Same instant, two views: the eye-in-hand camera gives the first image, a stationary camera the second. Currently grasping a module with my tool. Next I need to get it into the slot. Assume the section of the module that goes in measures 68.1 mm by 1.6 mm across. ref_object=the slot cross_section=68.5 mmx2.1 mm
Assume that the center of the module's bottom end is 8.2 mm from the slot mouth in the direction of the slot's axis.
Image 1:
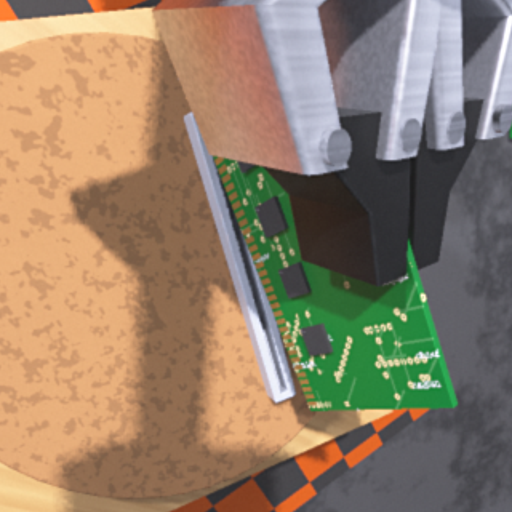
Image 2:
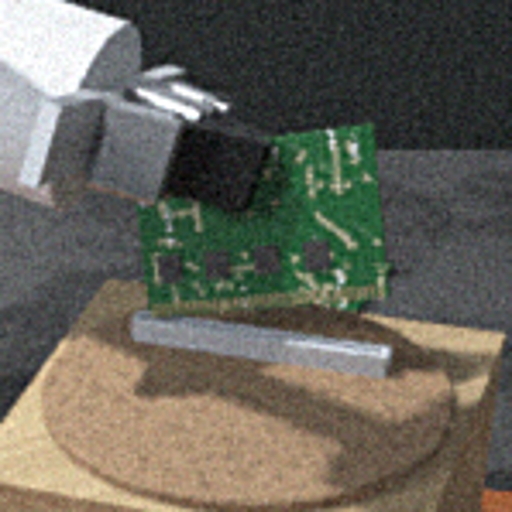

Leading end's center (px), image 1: [263, 282]
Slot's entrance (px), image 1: [250, 272]
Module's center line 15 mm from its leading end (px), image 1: [298, 269]
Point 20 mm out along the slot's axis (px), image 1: [279, 282]
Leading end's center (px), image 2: [265, 308]
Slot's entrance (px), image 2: [258, 332]
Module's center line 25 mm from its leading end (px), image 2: [256, 221]
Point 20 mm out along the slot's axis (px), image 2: [262, 271]
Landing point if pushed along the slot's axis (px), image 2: [264, 333]
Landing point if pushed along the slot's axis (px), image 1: [252, 278]
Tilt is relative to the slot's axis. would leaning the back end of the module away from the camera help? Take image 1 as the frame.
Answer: no
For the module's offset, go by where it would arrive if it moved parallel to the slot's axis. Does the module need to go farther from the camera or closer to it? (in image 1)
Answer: Closer to the camera, by 1.0 mm.
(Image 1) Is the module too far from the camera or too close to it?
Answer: Too far from the camera, by 1.0 mm.
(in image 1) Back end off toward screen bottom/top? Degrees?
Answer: Toward screen top, 21°
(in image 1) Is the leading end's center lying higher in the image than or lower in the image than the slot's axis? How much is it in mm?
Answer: Lower, 1.2 mm
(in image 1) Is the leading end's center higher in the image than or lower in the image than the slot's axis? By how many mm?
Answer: Lower, 1.2 mm
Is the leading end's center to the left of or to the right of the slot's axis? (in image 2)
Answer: Right
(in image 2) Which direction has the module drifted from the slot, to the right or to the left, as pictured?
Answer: It has drifted to the right.
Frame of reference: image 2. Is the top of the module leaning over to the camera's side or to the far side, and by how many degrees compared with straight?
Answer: To the far side, 20 degrees.
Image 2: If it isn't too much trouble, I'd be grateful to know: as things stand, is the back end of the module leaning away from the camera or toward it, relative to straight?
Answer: Away
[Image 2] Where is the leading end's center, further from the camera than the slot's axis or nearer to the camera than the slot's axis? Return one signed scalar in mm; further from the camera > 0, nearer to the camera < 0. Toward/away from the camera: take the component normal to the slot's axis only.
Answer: -0.3
